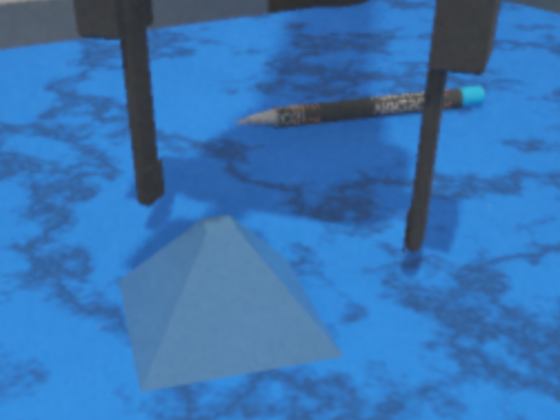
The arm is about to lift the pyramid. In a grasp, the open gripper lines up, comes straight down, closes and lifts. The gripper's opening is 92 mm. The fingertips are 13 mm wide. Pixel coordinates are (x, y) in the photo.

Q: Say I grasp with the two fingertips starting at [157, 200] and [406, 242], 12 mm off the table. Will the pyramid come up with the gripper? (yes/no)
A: no
